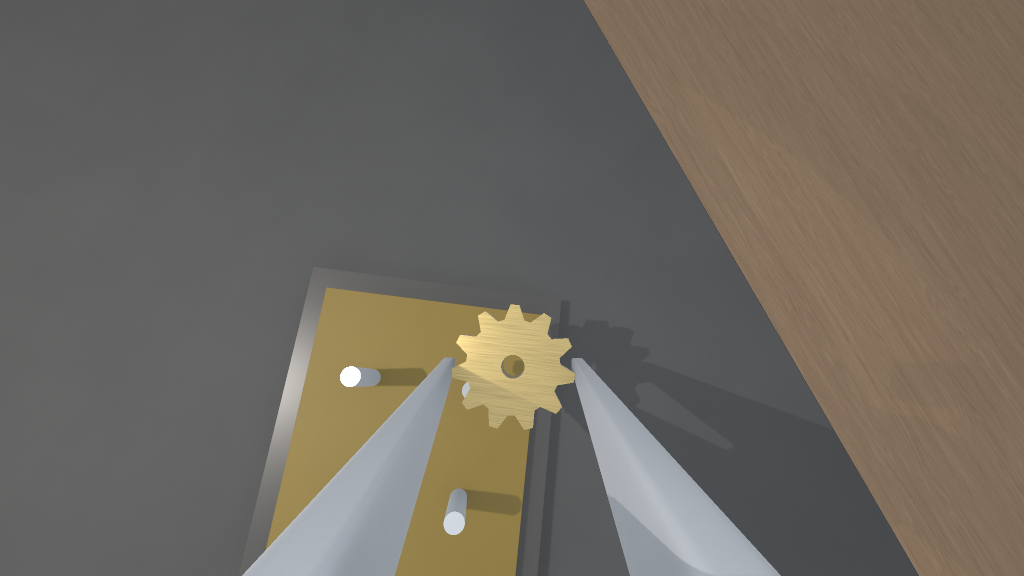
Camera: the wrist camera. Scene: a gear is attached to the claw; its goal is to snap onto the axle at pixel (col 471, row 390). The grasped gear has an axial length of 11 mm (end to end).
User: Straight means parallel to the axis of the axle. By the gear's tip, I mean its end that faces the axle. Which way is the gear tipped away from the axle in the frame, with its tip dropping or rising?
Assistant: rising

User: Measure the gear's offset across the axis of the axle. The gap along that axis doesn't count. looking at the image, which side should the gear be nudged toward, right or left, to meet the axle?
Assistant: left

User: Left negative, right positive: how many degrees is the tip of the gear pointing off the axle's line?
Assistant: 8°

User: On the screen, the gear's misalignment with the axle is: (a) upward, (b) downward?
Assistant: (a) upward
